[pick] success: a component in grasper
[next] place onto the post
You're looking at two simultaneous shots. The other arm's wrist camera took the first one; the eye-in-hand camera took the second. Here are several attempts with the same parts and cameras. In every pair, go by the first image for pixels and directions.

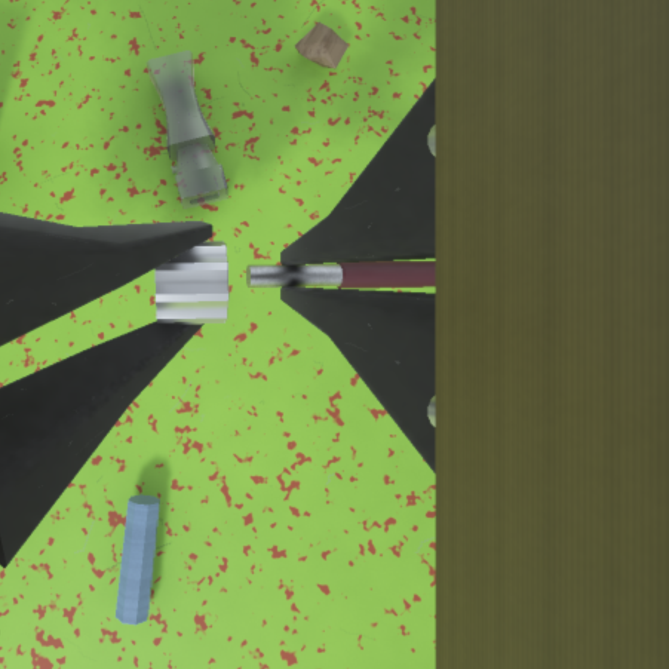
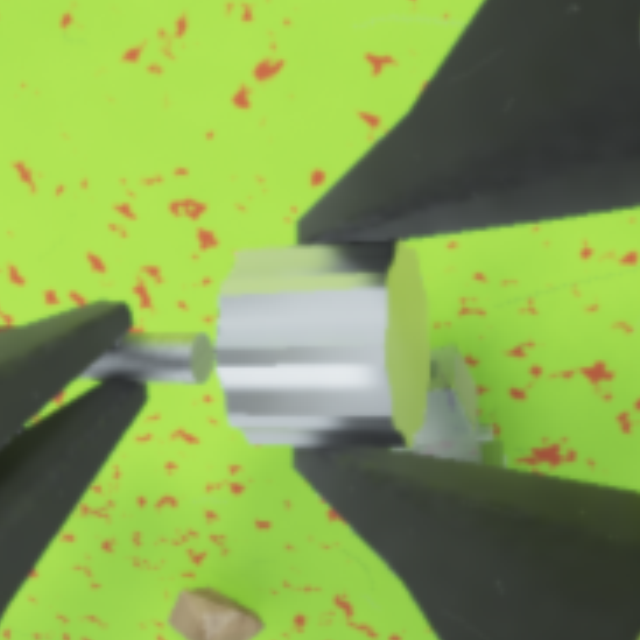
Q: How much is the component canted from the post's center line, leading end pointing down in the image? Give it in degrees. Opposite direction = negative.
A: 0

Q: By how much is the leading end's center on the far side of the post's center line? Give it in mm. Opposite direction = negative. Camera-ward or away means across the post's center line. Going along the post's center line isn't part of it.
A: 0.7

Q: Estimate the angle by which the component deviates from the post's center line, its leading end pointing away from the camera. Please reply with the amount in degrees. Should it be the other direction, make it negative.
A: -5

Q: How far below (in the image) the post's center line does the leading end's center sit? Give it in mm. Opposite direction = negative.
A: 1.7
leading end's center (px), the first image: (225, 282)
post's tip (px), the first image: (248, 276)
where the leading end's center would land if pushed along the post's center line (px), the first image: (247, 281)

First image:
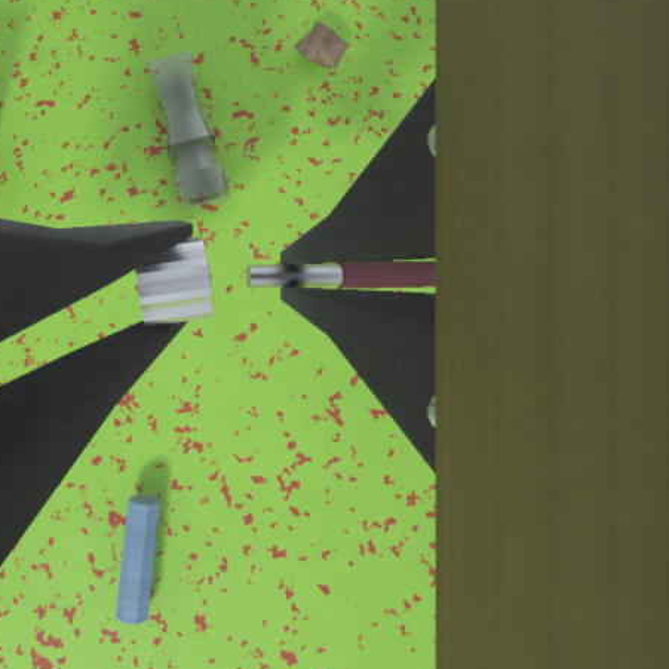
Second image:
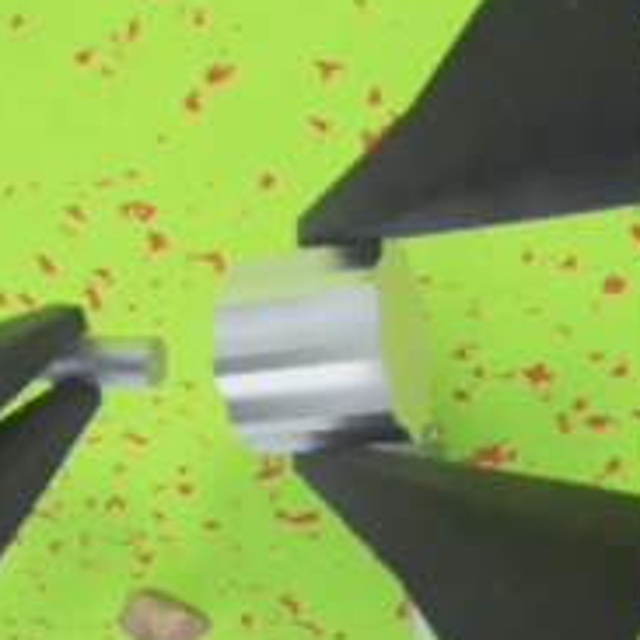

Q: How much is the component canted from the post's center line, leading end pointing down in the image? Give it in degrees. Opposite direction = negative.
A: -7

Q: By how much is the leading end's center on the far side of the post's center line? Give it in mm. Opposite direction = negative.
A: 2.4

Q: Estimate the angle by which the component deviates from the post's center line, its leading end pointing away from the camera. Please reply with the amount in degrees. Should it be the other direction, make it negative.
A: -3

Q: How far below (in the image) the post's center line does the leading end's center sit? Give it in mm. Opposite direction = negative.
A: -0.1
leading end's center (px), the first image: (206, 276)
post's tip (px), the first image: (248, 276)
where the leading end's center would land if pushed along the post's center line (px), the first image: (246, 276)

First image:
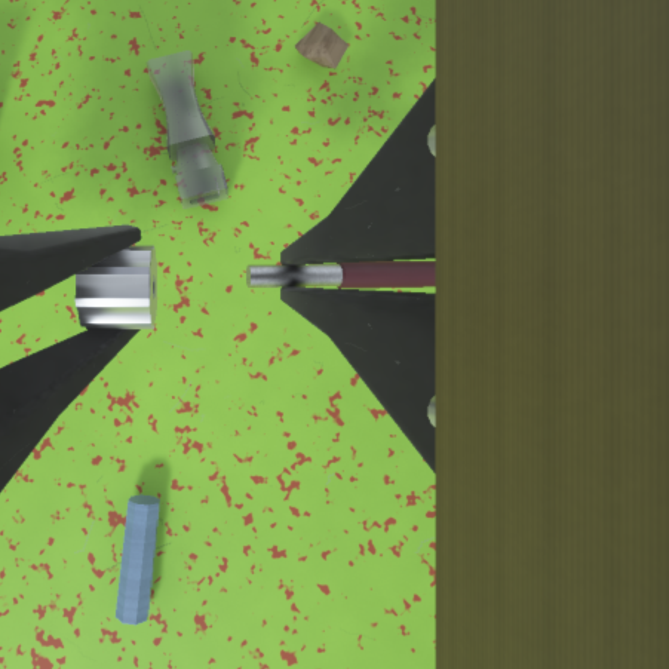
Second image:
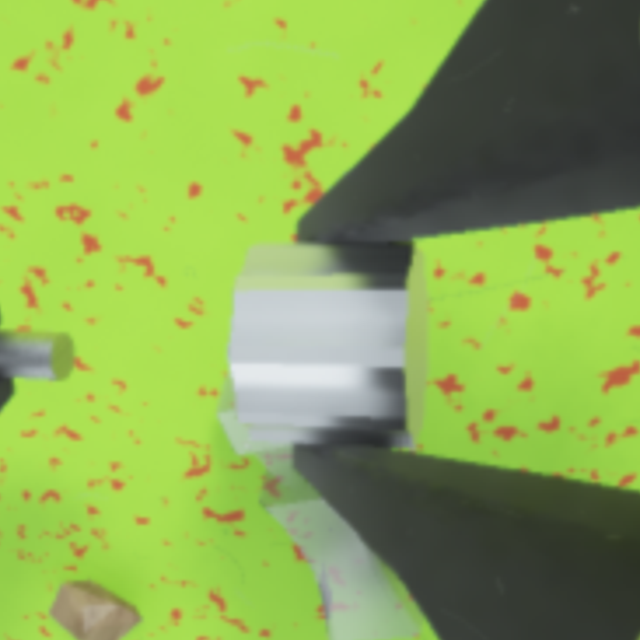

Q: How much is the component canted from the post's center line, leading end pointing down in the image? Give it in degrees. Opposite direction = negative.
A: 1

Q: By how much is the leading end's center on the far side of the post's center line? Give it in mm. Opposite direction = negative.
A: 1.9

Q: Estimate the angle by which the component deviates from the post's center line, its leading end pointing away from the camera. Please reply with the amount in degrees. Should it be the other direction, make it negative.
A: -6

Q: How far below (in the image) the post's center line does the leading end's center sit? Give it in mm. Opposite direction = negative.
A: 3.0
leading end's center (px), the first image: (154, 287)
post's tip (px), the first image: (248, 276)
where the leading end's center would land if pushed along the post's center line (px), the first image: (247, 285)

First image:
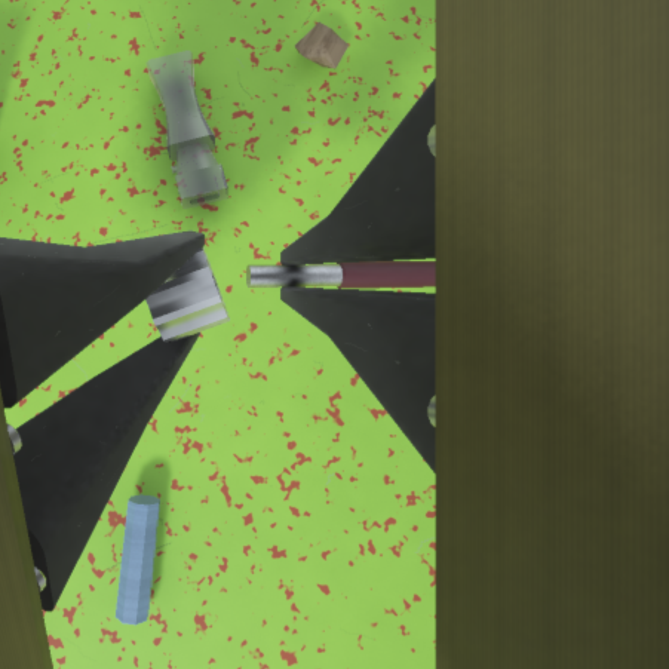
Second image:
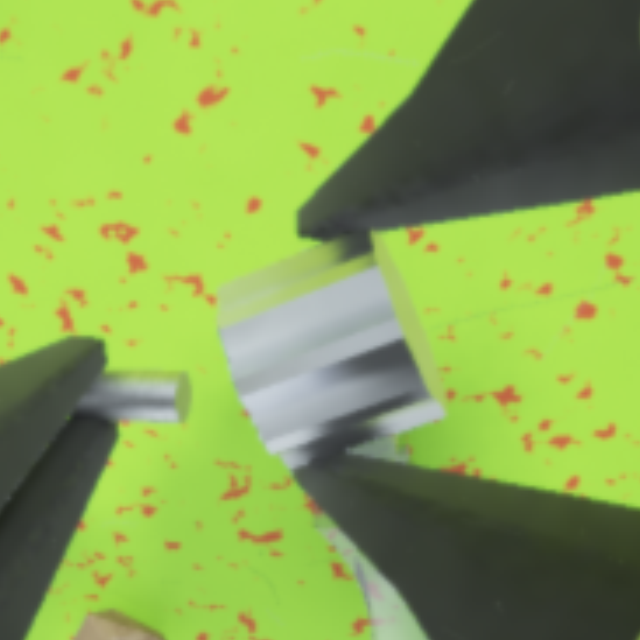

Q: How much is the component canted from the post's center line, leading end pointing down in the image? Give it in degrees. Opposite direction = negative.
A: -19

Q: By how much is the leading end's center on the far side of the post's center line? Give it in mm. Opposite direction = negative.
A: 3.2

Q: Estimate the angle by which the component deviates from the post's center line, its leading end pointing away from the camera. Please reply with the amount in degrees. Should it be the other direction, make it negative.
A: -10

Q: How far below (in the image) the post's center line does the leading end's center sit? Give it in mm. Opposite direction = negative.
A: 1.9
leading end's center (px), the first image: (216, 282)
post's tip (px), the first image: (248, 276)
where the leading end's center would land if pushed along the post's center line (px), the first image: (246, 282)

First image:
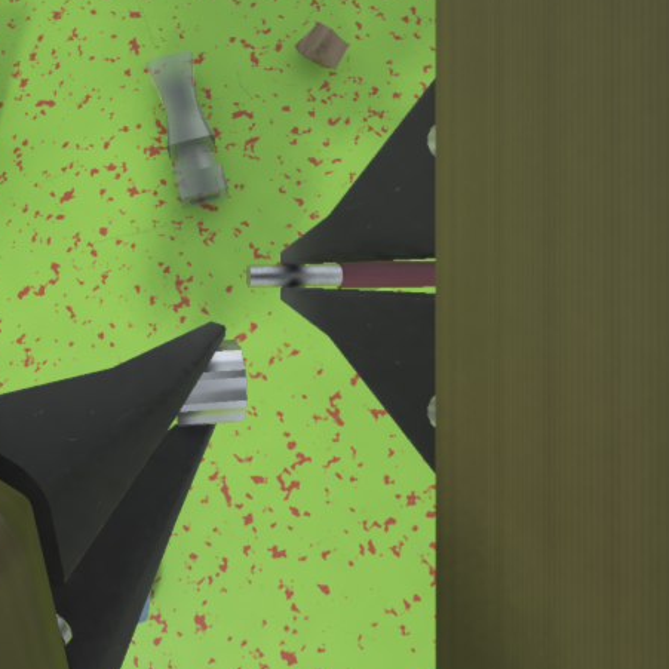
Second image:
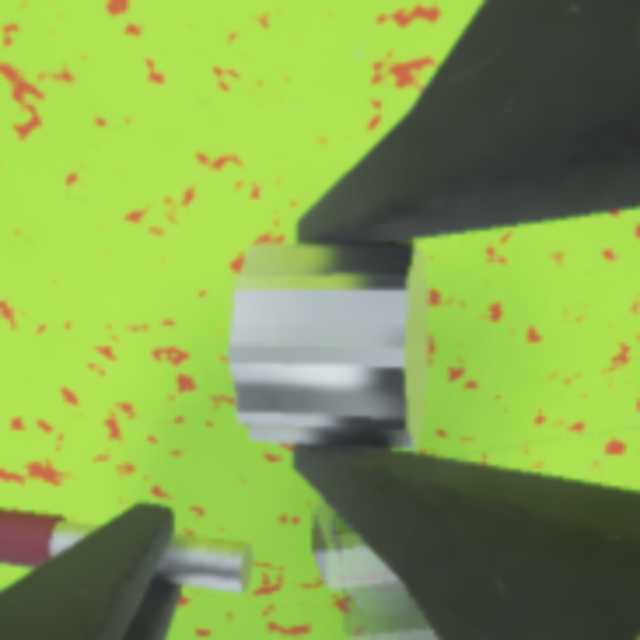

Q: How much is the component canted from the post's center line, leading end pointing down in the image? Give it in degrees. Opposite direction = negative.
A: -2

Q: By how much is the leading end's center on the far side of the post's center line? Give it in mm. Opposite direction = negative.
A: 9.3

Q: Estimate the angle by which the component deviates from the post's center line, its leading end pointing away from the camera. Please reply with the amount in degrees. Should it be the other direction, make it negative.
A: -1

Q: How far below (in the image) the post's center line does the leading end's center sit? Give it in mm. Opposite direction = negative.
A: 33.5
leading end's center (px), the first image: (239, 379)
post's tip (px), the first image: (248, 276)
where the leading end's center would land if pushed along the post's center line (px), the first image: (246, 379)

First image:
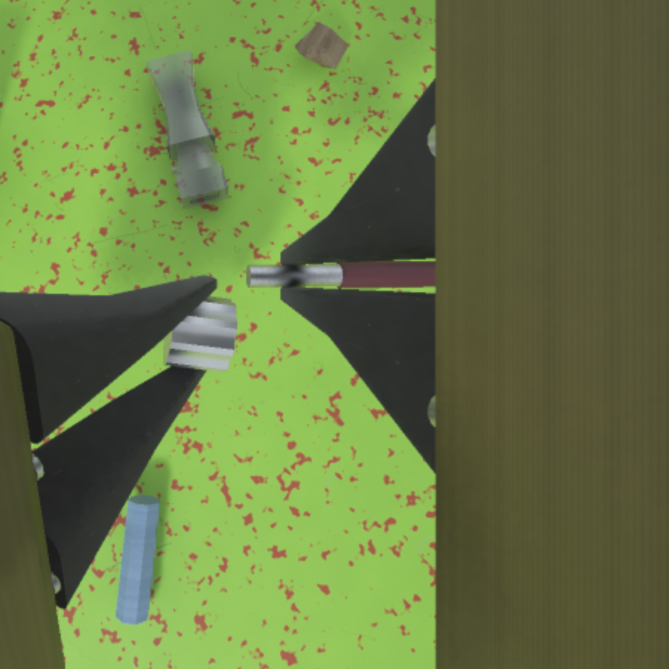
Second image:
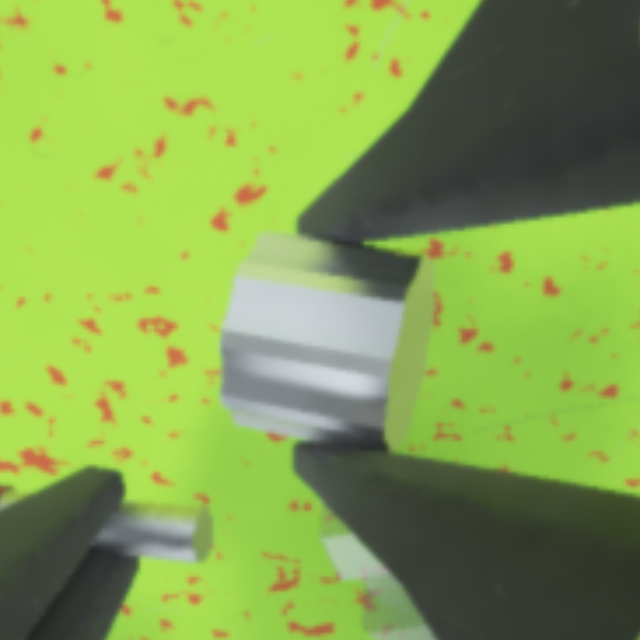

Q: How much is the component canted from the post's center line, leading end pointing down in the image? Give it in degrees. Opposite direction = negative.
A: 9

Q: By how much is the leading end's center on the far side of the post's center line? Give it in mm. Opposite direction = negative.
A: 20.6

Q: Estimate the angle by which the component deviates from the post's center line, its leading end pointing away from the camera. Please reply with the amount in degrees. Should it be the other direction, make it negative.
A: 3

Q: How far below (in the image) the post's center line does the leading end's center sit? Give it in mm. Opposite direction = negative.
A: 20.1
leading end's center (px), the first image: (227, 335)
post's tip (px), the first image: (248, 276)
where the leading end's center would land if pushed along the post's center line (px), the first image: (237, 335)
